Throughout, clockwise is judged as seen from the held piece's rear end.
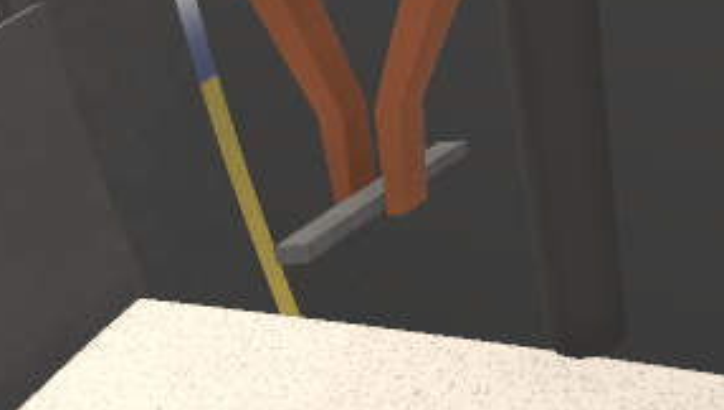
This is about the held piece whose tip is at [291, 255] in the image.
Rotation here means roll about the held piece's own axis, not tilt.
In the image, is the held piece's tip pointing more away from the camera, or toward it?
toward
